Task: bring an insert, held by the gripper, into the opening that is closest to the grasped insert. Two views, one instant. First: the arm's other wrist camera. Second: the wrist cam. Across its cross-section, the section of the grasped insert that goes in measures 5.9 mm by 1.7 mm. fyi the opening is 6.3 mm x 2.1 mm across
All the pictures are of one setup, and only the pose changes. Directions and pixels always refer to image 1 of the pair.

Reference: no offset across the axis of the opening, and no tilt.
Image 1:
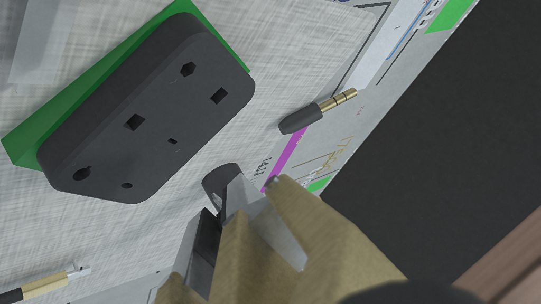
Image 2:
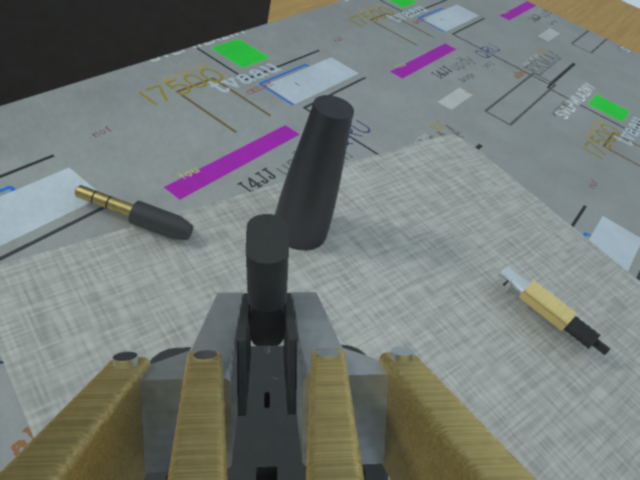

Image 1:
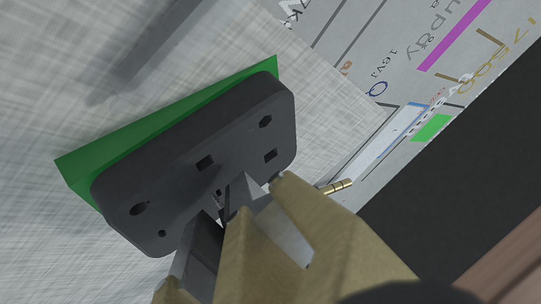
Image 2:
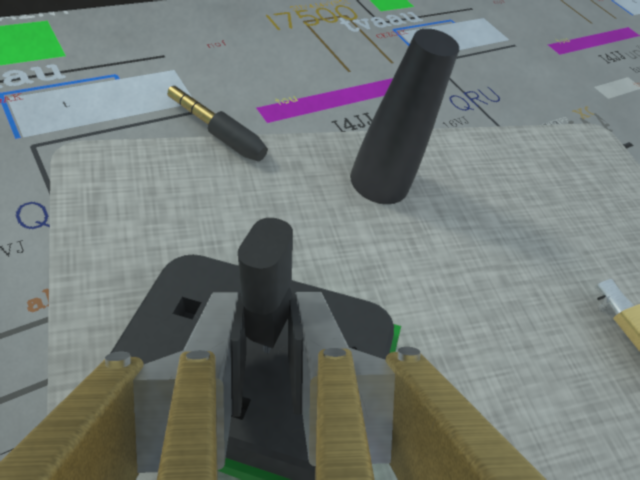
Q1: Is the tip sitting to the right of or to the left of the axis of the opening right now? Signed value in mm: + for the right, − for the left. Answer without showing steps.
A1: -2.5

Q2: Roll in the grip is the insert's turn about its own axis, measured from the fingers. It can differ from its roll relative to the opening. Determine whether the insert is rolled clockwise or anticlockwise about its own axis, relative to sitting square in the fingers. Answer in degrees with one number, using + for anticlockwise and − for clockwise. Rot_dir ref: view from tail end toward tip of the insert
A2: -24

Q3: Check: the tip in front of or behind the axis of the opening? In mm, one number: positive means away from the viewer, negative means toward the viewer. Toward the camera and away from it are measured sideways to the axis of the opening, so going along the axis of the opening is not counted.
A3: -8.0

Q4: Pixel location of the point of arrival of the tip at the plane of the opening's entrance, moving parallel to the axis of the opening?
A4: (208, 189)

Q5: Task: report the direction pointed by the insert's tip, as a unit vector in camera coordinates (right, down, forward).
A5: [-0.62, -0.66, 0.42]

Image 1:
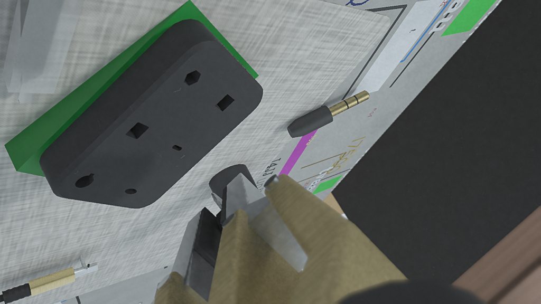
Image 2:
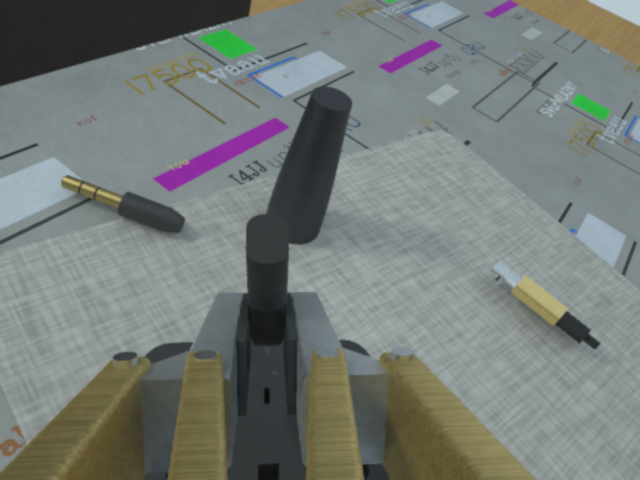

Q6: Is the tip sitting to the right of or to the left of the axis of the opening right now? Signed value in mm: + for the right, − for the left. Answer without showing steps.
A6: +1.2

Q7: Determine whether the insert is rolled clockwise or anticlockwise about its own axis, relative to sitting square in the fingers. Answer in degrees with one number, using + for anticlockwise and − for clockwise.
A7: +1

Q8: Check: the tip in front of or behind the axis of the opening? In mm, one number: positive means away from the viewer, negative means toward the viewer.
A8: +0.7

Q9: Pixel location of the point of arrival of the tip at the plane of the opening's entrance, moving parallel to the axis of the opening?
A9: (179, 147)

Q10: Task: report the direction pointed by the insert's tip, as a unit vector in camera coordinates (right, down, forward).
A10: [-0.62, -0.68, 0.39]

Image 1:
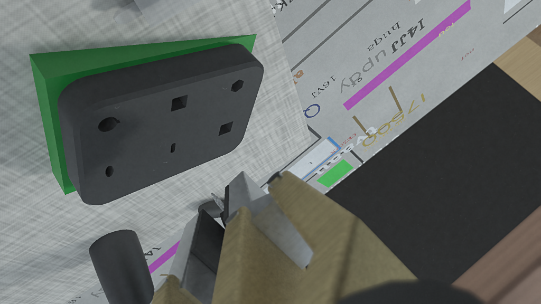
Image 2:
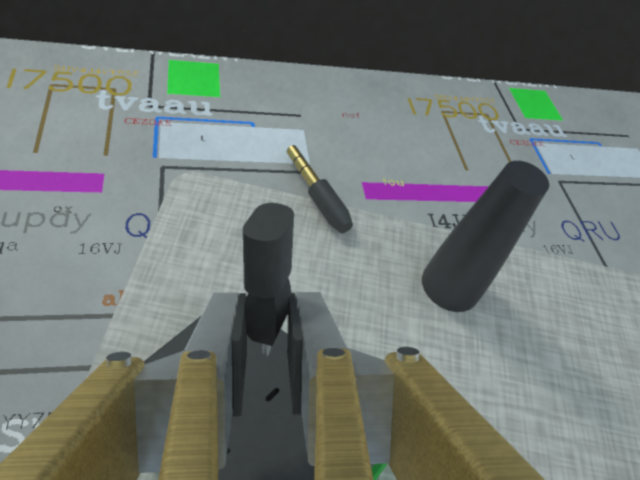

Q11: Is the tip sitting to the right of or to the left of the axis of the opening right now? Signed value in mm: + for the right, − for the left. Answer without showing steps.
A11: +1.4

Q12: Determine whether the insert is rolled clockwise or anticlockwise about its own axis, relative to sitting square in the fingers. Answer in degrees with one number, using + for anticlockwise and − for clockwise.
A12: -21

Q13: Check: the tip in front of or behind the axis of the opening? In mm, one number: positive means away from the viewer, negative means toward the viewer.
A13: -2.8

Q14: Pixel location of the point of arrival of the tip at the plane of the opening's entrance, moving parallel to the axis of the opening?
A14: (173, 143)

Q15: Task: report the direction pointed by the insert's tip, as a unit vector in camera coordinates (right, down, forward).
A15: [-0.65, -0.72, 0.25]
